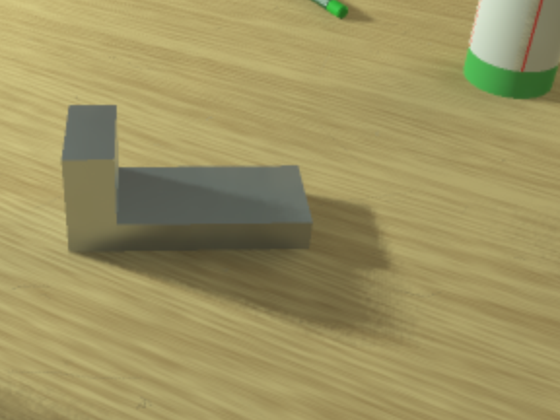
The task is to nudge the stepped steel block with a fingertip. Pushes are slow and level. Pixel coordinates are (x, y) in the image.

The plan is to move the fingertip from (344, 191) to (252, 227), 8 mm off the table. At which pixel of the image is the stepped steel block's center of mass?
(158, 193)

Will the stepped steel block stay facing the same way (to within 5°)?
No.
